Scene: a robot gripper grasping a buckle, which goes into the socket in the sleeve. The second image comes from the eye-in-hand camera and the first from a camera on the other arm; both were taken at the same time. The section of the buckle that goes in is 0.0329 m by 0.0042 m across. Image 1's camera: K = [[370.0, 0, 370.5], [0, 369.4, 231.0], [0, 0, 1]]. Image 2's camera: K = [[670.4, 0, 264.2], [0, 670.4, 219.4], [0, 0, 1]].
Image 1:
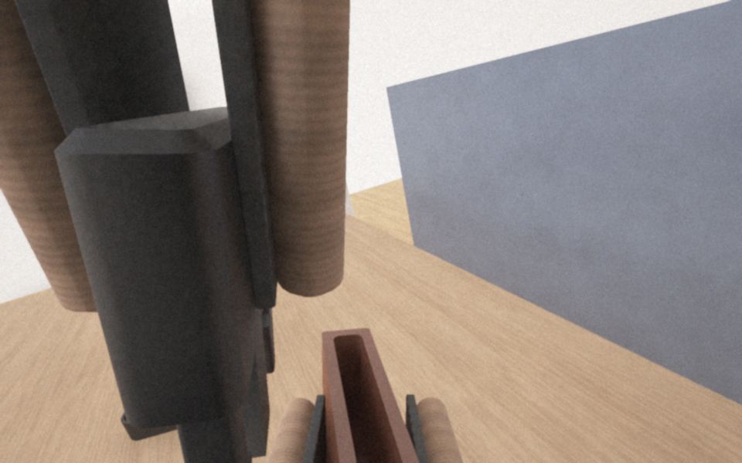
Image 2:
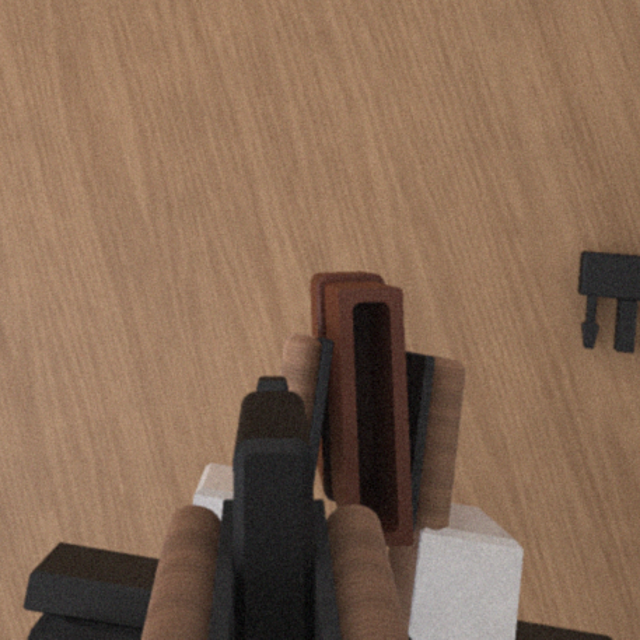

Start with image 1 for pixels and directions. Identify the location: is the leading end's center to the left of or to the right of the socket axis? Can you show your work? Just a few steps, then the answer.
Leading end at (251,438), socket at (362,395)
Gap along the axis ≈ 2.3 mm
Pushed straight in, it lands at (252,452)
Its miss has a component of 110.4 px to the left
Scale that way ≈ 7.14 px/mm
Offset = 110.4 / 7.14 = 15.5 mm
So: left
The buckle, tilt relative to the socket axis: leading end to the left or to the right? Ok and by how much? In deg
1° right
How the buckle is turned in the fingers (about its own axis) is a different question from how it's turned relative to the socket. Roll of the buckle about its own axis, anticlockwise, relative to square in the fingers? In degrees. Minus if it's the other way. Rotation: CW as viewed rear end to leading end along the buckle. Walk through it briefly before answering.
Across its leading end, its midline runs from (234,440) to (268,435)
Square in the fingers, that would run from (234,440) to (268,435)
So it's rolled about 0°
So: 0
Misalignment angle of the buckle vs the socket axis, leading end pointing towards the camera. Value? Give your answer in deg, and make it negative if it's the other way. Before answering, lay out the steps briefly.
Leading end at (251,438)
30 mm back along its center line: (224,212)
If it were straight, that would be at (231,207)
The difference has a component of 5.2 px nearer to the camera
At about 3.0 px/mm, that's 5.2 / 3.0 = 1.7 mm
Its rear end leans asin(1.7 / 30) = 3° that way, so its leading end points further from the camera
So: -3
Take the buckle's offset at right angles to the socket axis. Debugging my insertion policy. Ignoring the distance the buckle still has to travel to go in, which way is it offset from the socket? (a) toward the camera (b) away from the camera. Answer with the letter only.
a
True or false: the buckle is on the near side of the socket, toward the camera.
True
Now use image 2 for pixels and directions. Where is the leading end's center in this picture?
(273,476)
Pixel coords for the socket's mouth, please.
(375,416)
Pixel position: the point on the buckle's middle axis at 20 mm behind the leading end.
(273,543)
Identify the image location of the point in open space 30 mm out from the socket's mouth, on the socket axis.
(423,484)
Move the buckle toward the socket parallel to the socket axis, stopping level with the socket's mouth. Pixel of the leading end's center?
(273,471)
